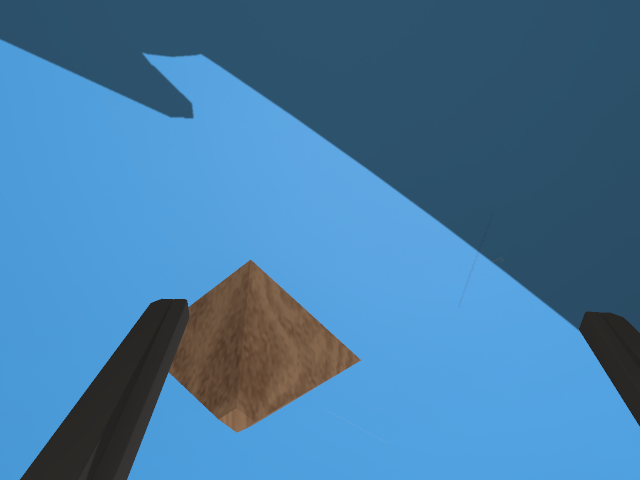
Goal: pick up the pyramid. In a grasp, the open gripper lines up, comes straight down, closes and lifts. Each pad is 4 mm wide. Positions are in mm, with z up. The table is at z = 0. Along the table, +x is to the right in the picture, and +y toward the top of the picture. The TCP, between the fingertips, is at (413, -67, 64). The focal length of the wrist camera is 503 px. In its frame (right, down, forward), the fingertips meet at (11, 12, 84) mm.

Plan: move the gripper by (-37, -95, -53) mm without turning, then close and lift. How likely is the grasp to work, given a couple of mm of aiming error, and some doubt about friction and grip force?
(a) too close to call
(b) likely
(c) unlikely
c

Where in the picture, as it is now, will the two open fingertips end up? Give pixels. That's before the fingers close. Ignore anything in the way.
(158, 424) and (341, 430)

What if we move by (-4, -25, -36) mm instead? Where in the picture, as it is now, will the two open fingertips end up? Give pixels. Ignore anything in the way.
(221, 297) and (477, 305)
